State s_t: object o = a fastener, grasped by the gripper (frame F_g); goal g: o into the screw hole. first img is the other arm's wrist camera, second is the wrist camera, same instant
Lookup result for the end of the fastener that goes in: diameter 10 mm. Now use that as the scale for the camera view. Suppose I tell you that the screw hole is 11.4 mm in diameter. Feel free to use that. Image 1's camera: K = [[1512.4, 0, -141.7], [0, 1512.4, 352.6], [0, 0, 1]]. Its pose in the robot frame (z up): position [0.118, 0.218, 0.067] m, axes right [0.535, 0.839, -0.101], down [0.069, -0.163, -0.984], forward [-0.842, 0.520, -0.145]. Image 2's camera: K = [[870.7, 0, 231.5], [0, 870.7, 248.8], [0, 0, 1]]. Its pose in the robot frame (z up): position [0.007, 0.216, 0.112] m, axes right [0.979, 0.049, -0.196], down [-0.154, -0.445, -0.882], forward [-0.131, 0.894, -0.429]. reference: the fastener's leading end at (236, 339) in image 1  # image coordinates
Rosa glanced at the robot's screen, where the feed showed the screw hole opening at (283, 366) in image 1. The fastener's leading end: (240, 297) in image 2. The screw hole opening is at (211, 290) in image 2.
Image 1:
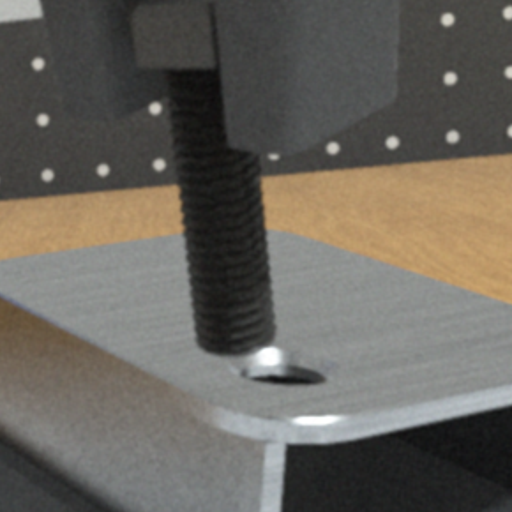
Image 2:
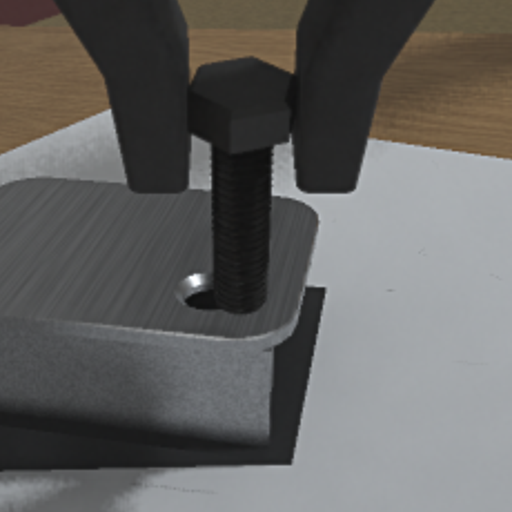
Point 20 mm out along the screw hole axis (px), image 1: (295, 221)
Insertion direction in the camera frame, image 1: [0.02, 0.95, 0.32]
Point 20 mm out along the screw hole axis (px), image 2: (210, 201)
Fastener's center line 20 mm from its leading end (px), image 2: (241, 211)
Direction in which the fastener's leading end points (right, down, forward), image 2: [0.00, 0.75, 0.66]
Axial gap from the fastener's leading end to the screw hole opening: 9 mm
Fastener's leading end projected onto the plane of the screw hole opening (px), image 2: (240, 337)
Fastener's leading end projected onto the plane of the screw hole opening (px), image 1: (231, 407)
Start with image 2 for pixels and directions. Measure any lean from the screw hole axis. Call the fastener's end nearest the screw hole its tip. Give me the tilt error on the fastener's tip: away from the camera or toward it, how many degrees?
Away from the camera, 13°
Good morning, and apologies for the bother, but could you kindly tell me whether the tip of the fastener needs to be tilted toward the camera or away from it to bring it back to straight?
Toward
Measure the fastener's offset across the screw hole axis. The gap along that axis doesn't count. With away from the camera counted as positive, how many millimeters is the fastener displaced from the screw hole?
-17 mm
